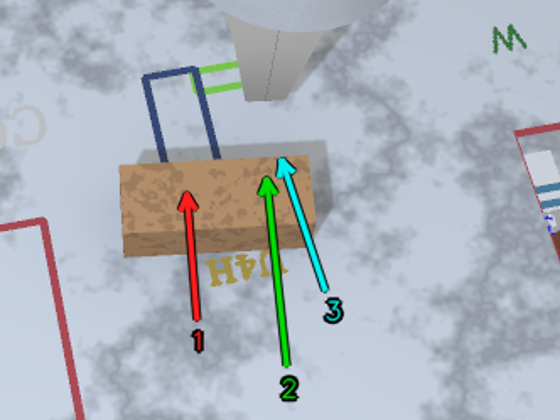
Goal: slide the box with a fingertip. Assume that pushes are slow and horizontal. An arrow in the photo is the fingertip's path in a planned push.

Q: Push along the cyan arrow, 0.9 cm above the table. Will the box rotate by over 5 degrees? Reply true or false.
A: true
